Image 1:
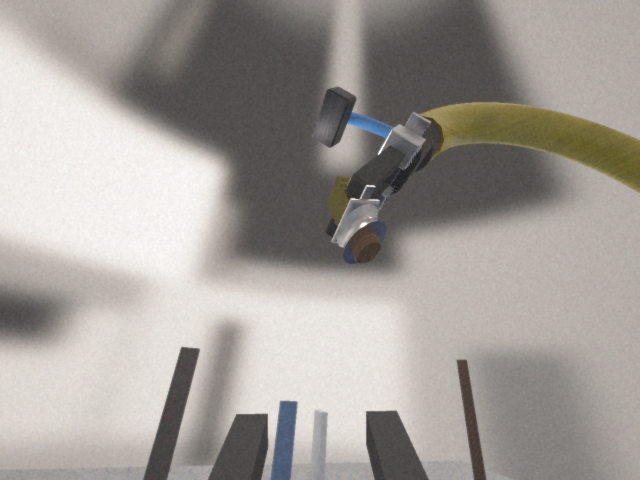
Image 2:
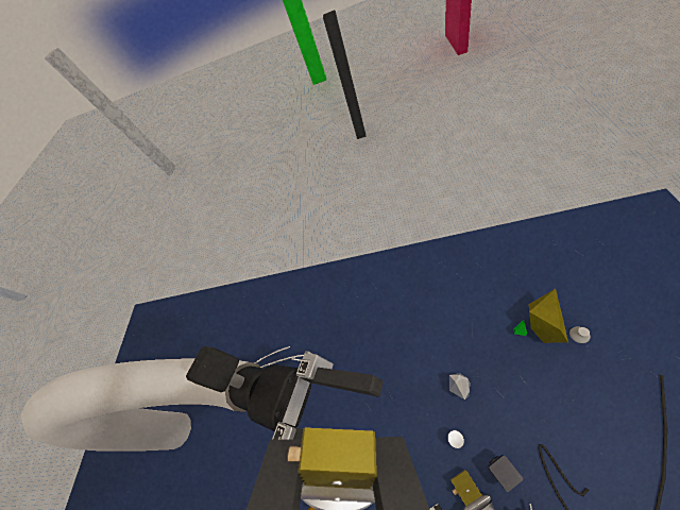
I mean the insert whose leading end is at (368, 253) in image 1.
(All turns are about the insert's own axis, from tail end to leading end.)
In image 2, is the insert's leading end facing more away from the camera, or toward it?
away

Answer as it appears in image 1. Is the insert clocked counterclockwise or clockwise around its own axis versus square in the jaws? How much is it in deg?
counterclockwise, 4°

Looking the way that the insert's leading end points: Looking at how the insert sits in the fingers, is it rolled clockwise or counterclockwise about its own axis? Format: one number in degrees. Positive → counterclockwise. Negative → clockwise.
-4
